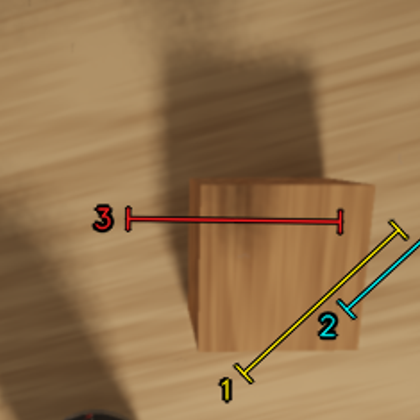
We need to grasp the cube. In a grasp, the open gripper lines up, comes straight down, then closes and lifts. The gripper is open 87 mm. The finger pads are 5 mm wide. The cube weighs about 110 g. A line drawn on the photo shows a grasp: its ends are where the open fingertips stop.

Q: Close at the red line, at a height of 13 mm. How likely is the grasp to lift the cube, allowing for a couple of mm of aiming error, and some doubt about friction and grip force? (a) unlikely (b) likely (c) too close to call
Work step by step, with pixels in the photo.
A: Open fingertips: [128, 218] and [340, 221]
Way in: clear.
The fingers overlap it by 45 mm from their tips.
Width at the pads: 57 mm
Once gripped, the pads press on it about 5° from head-on.
Weight: about 110 g
Center of mass: [267, 257], 12 mm horizontally from the middle of where it's gripped
The pads can hold that.
Answer: b
